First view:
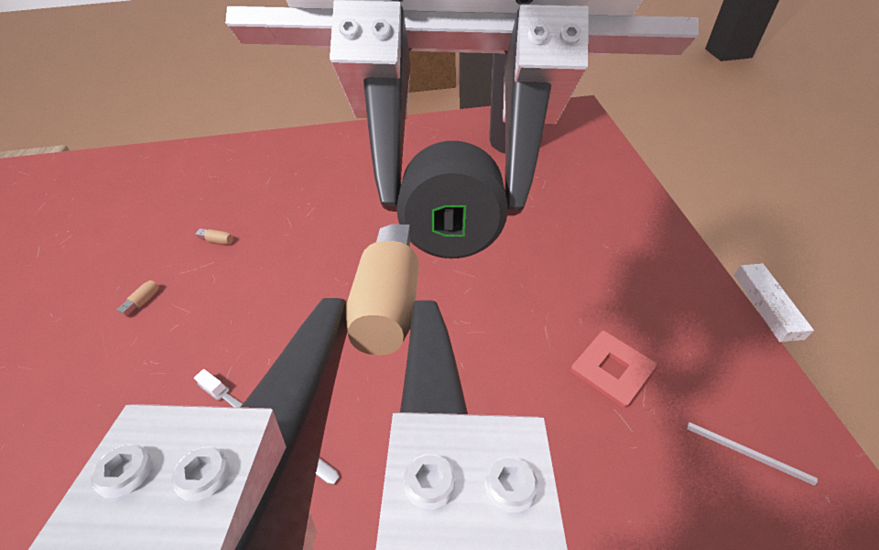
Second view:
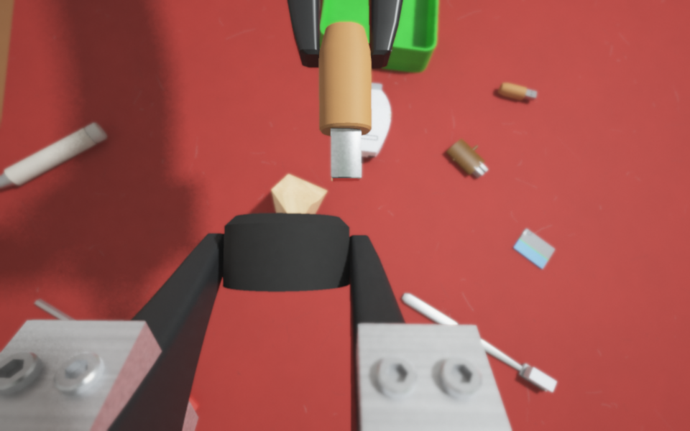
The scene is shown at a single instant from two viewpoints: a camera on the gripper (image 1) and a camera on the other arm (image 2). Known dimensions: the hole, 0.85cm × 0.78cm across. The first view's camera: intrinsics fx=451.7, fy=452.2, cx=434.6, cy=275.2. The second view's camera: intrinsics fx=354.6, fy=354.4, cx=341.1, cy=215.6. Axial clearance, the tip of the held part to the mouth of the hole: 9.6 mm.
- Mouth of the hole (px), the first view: [448, 221]
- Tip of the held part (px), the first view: [395, 238]
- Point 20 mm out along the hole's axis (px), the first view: [447, 265]
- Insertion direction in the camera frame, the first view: [0.03, -0.60, 0.80]
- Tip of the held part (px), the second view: [346, 179]
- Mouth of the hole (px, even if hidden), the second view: [292, 218]
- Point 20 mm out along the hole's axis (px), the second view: [293, 138]
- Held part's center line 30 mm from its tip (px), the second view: [344, 60]
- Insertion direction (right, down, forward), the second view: [0.00, 1.00, -0.09]
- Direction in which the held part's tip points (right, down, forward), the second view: [0.01, 1.00, -0.01]
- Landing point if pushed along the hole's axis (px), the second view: [346, 218]
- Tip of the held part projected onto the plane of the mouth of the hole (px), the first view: [399, 218]

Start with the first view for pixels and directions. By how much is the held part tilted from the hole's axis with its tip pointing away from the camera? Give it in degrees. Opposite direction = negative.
+4

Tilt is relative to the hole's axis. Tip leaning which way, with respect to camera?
Away from the camera.

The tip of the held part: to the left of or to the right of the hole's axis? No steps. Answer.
Left

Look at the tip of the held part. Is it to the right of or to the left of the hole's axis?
Left

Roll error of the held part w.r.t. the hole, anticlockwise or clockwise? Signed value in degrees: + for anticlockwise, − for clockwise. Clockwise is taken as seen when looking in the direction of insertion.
0

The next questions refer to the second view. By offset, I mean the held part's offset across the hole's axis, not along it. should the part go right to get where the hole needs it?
no

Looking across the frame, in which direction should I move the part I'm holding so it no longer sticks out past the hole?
To the left.
